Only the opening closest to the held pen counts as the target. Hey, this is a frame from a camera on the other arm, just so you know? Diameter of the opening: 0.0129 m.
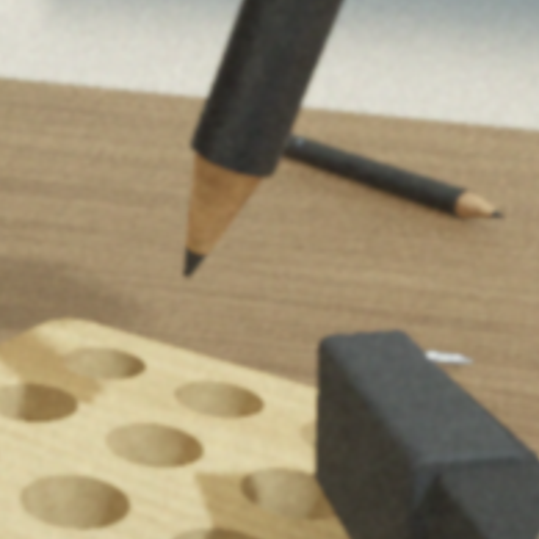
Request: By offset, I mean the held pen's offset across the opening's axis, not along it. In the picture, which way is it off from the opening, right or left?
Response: right
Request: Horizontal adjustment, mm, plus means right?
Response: -2 mm
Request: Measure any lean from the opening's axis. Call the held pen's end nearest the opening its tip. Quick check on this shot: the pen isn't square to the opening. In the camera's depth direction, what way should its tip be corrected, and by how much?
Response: Toward the camera, 6°
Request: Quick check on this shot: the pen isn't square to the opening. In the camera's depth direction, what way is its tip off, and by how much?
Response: Away from the camera, 6°
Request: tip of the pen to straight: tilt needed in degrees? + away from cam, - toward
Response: -6°
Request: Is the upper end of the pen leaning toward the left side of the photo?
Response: No
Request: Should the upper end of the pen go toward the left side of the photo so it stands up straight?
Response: Yes
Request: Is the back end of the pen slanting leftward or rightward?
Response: It slants rightward.
